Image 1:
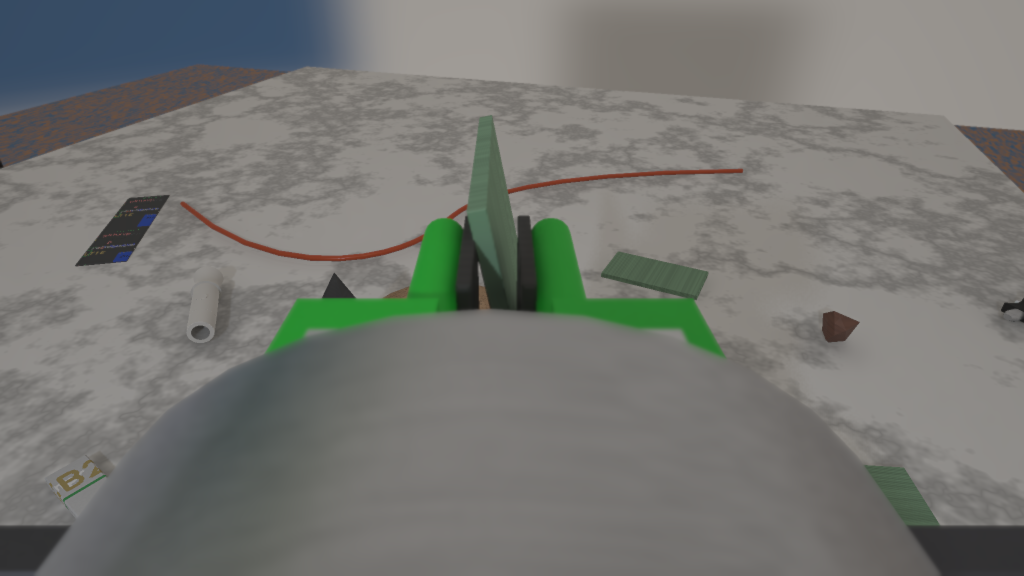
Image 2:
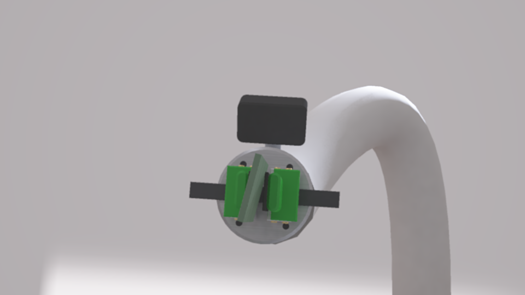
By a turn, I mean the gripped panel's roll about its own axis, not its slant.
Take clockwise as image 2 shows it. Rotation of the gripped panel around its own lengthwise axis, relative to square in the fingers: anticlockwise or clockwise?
Clockwise

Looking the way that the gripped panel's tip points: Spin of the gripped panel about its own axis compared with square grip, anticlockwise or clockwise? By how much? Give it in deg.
11° anticlockwise

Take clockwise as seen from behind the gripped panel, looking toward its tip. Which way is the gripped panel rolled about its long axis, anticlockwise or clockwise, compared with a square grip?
Anticlockwise
